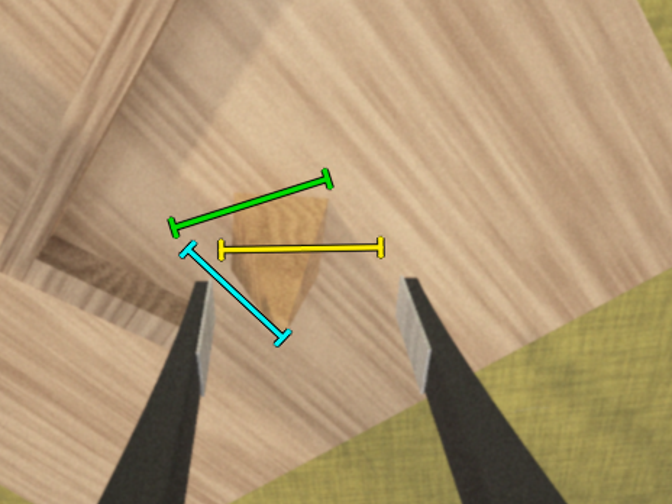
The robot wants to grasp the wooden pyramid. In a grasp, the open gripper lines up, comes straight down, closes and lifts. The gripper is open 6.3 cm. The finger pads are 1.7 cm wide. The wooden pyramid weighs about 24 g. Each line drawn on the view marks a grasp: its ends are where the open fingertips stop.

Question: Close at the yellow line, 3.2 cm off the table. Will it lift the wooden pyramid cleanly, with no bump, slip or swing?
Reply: Yes.
